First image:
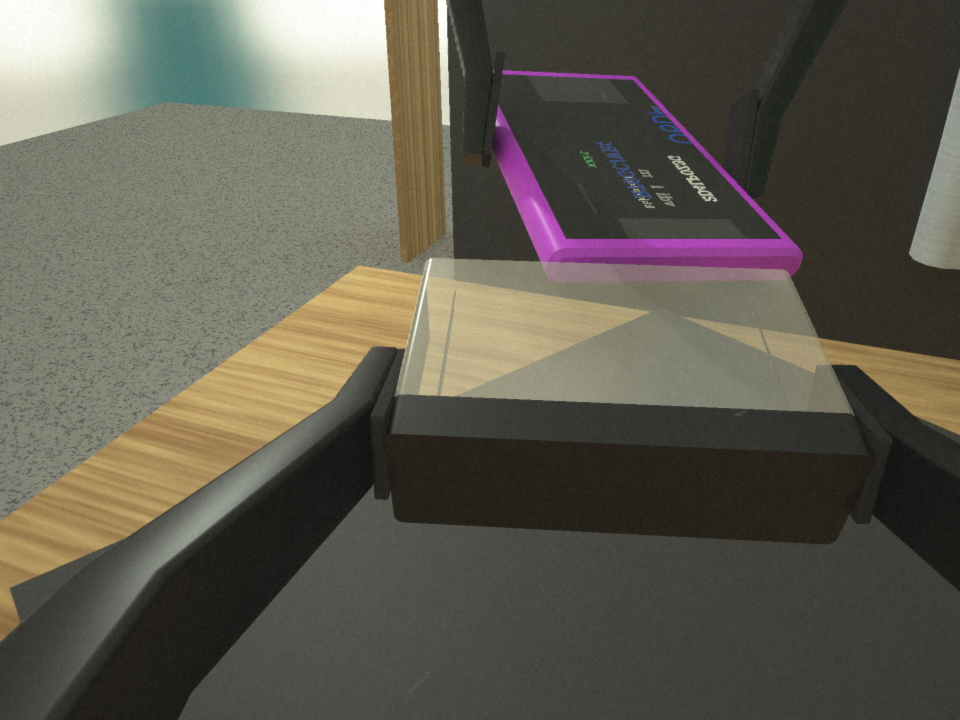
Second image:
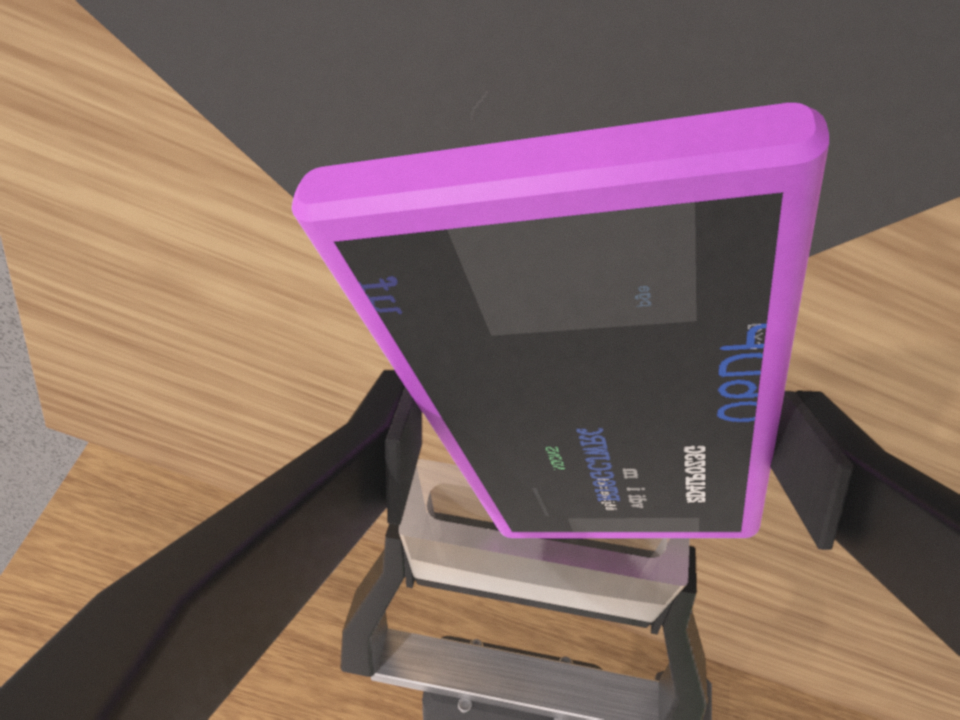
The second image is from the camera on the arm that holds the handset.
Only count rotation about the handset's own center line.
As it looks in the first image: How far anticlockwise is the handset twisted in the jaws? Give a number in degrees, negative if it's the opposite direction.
1
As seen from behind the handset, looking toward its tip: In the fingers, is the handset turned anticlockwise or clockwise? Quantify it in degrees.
1° clockwise
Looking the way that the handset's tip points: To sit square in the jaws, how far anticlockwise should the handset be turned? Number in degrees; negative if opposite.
1
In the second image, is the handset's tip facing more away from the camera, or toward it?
away
